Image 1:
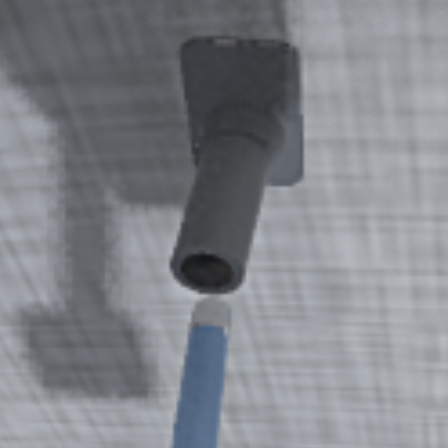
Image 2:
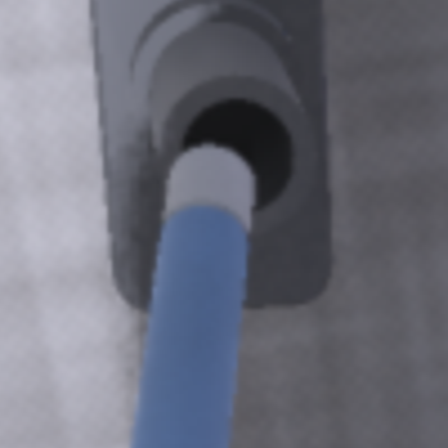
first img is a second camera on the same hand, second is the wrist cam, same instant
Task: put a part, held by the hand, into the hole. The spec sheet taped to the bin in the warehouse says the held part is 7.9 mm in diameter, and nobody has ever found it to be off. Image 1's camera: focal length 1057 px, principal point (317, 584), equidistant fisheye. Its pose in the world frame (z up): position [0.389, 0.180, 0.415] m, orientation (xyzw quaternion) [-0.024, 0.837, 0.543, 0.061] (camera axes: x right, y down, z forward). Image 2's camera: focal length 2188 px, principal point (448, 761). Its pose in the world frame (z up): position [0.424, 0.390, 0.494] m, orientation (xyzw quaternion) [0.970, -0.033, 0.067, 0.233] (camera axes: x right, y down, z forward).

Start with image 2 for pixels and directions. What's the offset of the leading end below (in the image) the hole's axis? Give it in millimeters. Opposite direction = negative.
0

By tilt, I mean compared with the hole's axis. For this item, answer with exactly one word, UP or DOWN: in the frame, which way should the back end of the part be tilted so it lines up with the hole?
UP

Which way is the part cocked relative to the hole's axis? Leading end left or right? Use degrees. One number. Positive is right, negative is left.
+7.4

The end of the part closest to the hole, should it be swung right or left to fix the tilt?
It should be swung left.
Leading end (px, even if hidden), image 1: (212, 311)
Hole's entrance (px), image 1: (207, 271)
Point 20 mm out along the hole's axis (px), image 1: (188, 346)
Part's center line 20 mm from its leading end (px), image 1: (204, 367)
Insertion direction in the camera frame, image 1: [0.13, -0.91, 0.40]
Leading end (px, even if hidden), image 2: (212, 178)
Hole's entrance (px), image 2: (237, 157)
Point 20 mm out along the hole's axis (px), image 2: (250, 202)
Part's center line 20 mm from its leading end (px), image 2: (197, 301)
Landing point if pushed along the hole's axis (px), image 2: (207, 155)
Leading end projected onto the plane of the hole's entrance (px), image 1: (221, 273)
